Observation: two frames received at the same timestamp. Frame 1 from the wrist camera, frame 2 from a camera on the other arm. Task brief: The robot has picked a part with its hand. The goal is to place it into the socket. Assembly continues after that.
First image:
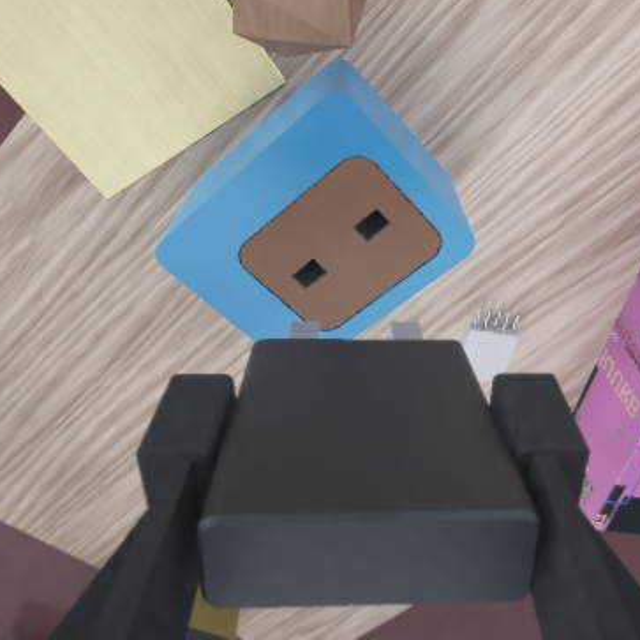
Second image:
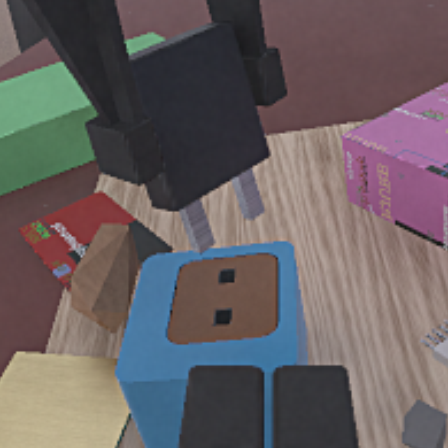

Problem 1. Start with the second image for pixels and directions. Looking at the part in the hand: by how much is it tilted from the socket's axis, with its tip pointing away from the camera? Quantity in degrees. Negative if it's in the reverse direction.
-9.8
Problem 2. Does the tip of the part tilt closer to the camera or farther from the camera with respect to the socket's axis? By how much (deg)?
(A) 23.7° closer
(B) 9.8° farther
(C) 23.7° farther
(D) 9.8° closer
D
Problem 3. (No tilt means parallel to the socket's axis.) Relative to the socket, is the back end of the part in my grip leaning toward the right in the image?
No
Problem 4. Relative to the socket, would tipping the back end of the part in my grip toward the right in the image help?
Yes
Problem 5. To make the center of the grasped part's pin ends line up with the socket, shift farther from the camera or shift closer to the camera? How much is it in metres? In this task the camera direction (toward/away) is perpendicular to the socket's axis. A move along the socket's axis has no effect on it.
Farther, 0.0020 m
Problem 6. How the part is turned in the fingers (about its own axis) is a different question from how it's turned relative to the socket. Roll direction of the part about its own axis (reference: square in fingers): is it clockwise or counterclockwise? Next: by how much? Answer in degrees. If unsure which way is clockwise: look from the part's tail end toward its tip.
Clockwise, 1.5°
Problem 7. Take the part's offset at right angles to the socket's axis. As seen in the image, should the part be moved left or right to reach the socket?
Left
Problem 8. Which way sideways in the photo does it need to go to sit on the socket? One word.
left
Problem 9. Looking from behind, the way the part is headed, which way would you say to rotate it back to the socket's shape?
Counterclockwise.
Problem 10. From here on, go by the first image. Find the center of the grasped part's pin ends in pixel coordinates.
[355, 328]
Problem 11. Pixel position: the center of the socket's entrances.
[340, 250]
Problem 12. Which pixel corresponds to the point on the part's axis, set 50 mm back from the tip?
[366, 488]
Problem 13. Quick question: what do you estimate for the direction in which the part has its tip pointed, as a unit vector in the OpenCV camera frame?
[-0.05, -0.26, 0.96]
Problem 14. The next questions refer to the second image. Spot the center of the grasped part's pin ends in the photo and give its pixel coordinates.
[230, 231]
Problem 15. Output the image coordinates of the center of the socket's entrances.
[224, 295]
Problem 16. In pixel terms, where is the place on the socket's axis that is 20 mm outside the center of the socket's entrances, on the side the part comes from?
[213, 247]
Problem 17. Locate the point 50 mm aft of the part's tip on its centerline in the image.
[181, 82]
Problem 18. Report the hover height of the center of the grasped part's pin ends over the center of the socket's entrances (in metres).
0.0259 m
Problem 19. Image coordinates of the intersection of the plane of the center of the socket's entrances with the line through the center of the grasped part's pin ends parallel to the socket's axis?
[243, 295]
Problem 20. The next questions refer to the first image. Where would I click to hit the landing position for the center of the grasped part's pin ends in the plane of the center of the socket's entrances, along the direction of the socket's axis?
[354, 268]
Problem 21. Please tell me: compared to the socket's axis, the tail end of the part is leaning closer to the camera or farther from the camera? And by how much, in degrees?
Closer, 11.4°
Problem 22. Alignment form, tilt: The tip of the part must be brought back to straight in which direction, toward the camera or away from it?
The tip must be brought back 11.4° toward the camera.
